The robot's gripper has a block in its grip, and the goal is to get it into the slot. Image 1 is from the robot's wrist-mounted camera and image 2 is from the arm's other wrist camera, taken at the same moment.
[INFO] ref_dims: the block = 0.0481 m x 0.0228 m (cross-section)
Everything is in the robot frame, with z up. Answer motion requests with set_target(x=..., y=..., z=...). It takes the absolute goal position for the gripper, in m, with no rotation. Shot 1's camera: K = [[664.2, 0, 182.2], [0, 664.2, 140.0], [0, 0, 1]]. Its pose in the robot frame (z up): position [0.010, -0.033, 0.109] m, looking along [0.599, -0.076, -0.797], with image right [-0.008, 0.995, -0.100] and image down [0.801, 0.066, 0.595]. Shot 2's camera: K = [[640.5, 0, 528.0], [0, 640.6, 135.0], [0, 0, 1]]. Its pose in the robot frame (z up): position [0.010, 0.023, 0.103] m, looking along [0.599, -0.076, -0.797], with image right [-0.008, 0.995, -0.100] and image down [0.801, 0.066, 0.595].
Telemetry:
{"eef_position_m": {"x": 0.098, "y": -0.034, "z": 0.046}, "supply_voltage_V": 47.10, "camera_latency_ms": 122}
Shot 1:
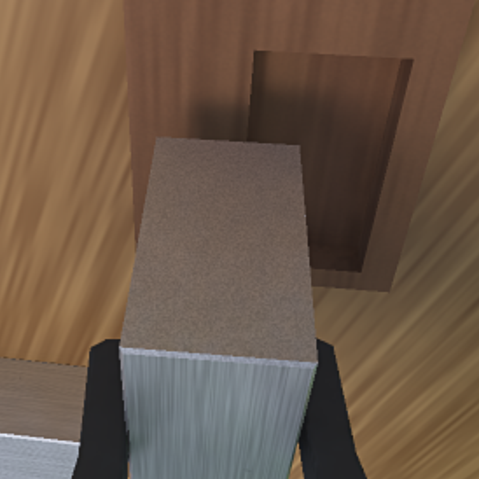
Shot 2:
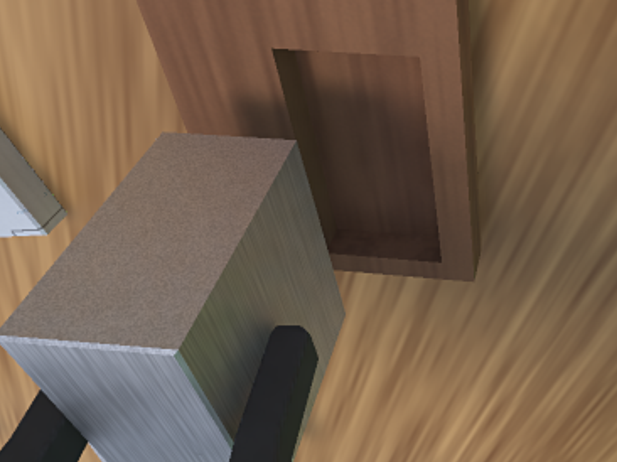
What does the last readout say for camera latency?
122 ms
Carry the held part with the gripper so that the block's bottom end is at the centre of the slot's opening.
set_target(x=0.091, y=-0.017, z=0.034)
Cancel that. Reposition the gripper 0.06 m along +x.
set_target(x=0.158, y=-0.034, z=0.046)
